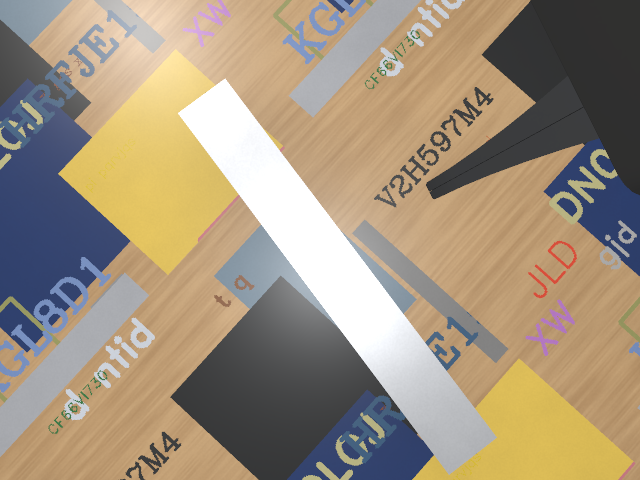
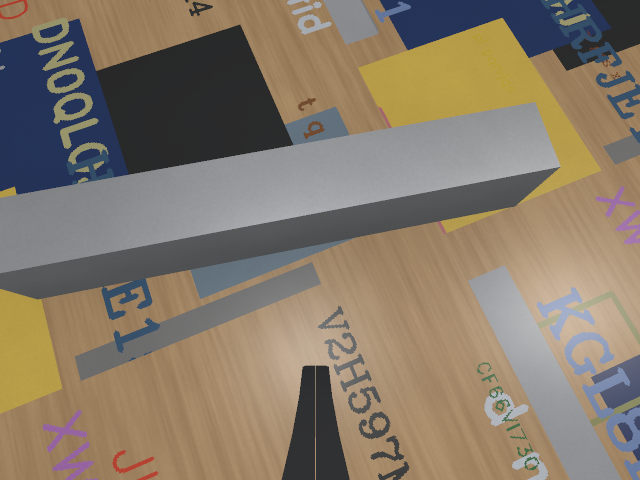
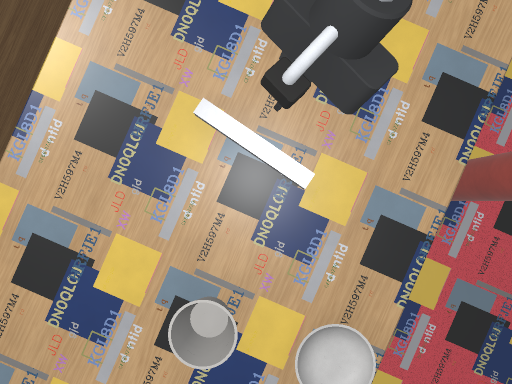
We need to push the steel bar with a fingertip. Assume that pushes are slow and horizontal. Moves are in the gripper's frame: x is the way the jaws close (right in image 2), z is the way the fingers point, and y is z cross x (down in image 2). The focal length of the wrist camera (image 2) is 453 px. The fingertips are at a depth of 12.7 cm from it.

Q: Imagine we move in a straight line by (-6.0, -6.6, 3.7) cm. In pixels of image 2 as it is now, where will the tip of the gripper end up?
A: (134, 132)

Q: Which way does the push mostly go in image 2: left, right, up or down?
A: up

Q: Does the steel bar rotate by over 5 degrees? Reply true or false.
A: true

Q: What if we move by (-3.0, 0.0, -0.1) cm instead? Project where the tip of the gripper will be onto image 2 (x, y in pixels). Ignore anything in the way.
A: (208, 373)

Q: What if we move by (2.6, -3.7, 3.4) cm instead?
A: (394, 222)

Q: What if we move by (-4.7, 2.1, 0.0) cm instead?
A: (152, 439)

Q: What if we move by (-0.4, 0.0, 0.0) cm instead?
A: (301, 372)

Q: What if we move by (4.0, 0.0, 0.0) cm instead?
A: (457, 372)
